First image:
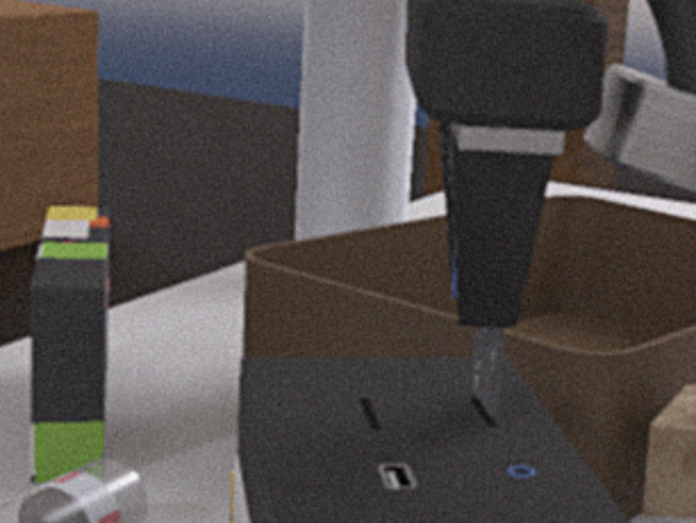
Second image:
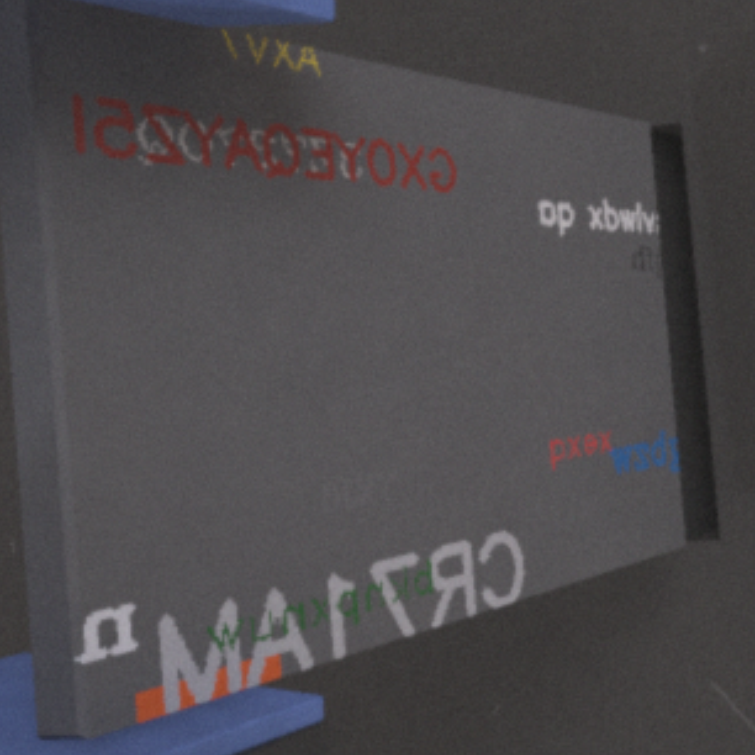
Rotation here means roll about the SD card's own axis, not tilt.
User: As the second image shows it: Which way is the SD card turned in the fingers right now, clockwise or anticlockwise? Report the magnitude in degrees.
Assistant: 8° anticlockwise

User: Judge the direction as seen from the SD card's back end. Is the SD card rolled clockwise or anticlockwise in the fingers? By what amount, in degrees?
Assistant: 8° anticlockwise

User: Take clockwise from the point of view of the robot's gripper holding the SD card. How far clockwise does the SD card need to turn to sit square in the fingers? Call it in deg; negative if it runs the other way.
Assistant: 8

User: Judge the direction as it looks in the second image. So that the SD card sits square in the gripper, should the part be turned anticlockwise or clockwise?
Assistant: Clockwise
